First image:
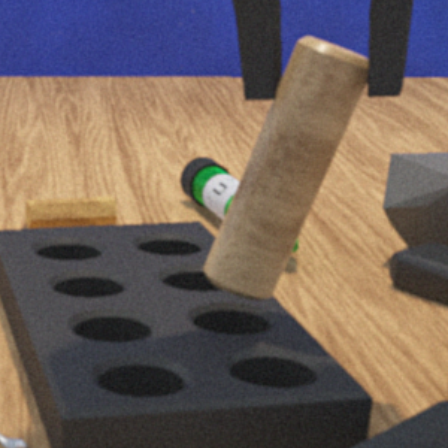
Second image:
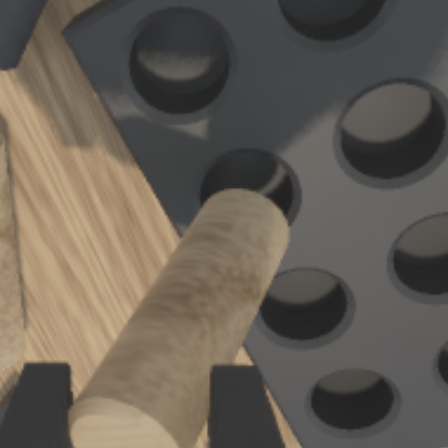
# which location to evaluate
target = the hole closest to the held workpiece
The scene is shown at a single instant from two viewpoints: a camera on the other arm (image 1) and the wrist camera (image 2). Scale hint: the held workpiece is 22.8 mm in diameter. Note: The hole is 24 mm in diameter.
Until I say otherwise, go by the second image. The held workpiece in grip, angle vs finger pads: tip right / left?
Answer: Right
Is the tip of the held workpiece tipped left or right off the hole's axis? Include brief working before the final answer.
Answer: Tip at [245, 224]
50 mm back along its center line: [171, 358]
If it were straight, that would be at [248, 348]
The difference has a component of 78.9 px left
At about 5.17 px/mm, that's 78.9 / 5.17 = 15.3 mm
Its tail end leans asin(15.3 / 50) = 18° that way, so its tip points right
=> Right
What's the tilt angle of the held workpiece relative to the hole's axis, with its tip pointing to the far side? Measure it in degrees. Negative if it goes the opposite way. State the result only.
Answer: -5
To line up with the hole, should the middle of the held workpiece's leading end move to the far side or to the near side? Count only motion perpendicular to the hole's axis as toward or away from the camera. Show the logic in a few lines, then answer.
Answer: The second image: tip at [245, 224], hole at [245, 199]
The first image: tip at [235, 286], hole at [232, 317]
Let g be the gap along the axis, d the offset away from the second image's camera, and s the offset to the right in the second image
s ≈ -0.2 mm
In the second image it looks 6.3 mm out along the axis: 0.44 g + 0.9 d = 6.3
In the first image it looks 9.6 mm out along the axis: 0.93 g + 0.36 d + 0.02 s = 9.6
Solving: g = 9.4 mm, d = 2.4 mm
=> Near side
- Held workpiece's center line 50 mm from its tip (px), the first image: [301, 132]
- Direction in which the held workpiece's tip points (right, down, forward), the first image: [-0.32, 0.86, 0.39]
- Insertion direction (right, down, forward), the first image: [-0.01, 0.90, 0.43]
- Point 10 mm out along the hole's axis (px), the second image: [246, 217]
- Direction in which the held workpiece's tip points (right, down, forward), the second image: [0.42, -0.58, 0.70]
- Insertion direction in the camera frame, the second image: [0.14, -0.53, 0.84]
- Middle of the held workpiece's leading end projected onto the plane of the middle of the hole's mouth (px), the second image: [245, 207]
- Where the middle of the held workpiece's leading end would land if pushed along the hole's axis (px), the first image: [233, 315]
